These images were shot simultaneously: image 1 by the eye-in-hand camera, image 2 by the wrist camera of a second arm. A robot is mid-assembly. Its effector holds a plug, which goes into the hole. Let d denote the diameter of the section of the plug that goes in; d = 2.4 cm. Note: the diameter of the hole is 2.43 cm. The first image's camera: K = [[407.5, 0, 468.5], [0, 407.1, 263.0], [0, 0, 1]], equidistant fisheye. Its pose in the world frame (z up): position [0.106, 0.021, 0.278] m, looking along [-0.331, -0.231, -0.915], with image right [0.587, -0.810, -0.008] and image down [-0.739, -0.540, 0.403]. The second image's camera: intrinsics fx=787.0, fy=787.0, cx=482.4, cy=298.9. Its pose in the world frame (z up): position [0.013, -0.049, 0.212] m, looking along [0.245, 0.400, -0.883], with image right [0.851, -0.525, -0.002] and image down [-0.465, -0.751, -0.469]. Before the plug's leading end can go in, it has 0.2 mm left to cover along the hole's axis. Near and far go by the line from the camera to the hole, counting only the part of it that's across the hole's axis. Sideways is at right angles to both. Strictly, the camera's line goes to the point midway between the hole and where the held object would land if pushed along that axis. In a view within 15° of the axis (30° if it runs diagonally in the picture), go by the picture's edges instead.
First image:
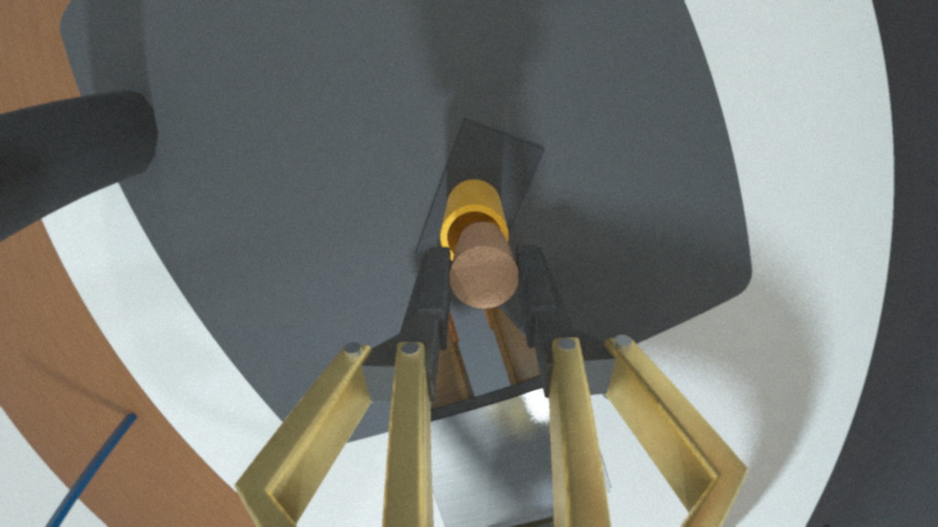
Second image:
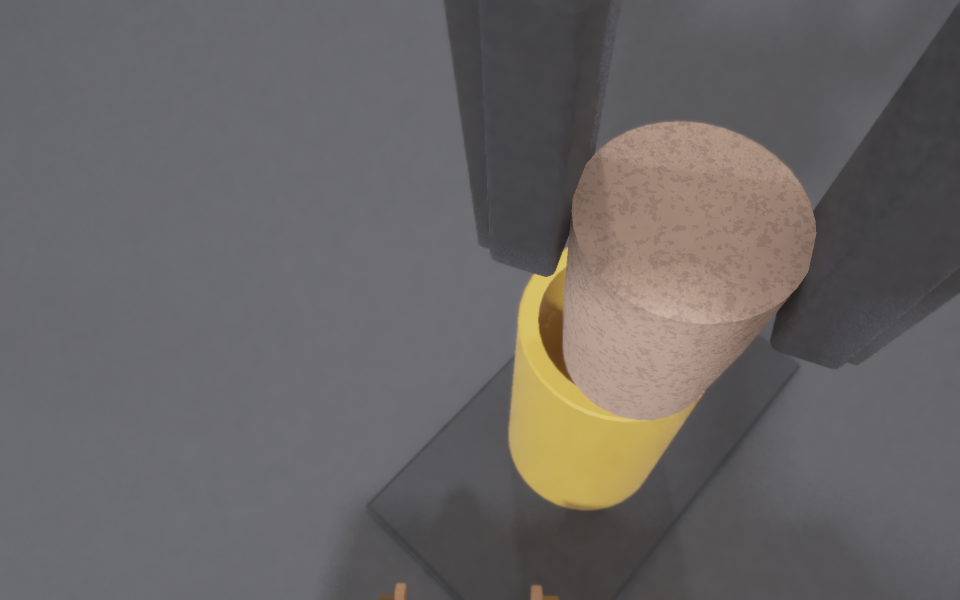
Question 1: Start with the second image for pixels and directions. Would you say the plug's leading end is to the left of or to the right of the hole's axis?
right
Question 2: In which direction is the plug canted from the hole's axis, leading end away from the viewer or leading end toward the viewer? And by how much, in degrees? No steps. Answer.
0°
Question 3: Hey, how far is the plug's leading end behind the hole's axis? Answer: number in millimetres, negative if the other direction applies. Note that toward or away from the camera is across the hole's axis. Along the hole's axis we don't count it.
-3.2
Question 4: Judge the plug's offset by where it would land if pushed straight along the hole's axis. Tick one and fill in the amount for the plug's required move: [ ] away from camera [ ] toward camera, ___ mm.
Away from camera, 3.2 mm
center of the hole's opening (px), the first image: [474, 237]
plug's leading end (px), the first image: [482, 244]
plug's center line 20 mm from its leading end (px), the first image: [483, 263]
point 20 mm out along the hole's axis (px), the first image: [474, 255]
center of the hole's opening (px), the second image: [621, 322]
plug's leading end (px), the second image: [637, 349]
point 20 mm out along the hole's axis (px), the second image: [646, 250]
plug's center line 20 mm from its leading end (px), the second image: [666, 280]
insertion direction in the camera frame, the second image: [0.00, 0.47, 0.88]
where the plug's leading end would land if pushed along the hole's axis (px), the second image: [637, 349]
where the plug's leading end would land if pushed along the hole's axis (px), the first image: [482, 244]
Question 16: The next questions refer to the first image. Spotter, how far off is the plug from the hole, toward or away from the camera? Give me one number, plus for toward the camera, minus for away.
-3.4 mm
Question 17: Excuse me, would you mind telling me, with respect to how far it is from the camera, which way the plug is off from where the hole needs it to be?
Too far from the camera
